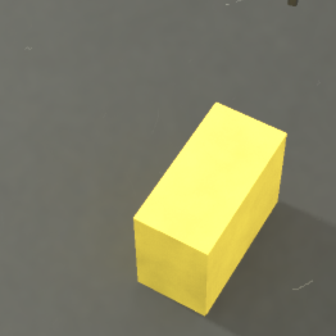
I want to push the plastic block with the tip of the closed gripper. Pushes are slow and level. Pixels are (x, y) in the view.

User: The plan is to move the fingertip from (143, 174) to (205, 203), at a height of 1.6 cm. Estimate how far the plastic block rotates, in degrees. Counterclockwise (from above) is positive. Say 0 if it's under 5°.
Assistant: -6
